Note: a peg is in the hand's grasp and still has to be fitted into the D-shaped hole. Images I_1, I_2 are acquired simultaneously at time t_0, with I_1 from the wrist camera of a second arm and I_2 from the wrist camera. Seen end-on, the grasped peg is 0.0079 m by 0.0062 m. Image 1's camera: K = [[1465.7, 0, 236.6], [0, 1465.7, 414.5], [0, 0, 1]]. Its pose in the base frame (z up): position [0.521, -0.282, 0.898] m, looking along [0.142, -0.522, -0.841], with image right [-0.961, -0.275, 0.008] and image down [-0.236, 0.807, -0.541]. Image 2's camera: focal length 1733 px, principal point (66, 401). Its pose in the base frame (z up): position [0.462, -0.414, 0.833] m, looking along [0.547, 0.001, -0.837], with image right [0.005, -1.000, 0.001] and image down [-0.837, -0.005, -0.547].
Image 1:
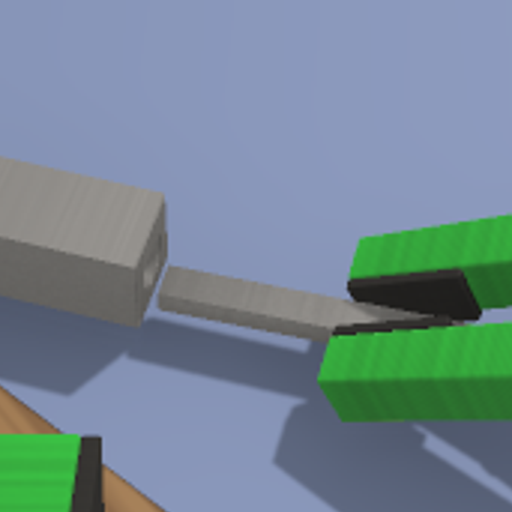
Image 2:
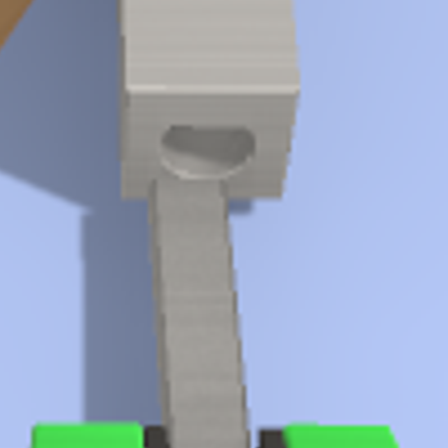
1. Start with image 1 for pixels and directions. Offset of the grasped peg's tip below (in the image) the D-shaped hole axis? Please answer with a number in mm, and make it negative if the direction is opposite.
3.8
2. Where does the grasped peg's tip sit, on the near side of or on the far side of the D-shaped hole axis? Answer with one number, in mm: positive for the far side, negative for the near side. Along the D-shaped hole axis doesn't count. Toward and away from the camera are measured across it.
2.0
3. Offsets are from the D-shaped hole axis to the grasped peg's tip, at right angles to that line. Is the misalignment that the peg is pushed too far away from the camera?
Yes
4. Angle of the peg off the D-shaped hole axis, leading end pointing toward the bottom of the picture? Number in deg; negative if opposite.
2
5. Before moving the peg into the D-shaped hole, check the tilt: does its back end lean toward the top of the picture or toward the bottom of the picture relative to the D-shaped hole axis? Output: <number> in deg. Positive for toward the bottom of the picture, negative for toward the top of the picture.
-2
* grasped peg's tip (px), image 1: (163, 287)
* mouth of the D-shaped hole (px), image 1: (152, 261)
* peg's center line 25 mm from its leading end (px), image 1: (306, 315)
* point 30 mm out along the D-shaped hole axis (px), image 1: (324, 301)
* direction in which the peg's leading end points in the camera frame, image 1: [-0.97, -0.20, 0.15]
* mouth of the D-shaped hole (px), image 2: (207, 148)
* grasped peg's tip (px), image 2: (186, 192)
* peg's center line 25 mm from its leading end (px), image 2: (203, 399)
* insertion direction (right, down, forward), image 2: [0.00, -0.84, 0.55]
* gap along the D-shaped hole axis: 2.4 mm
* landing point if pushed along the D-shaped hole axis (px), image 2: (185, 174)
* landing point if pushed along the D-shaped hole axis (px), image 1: (150, 284)
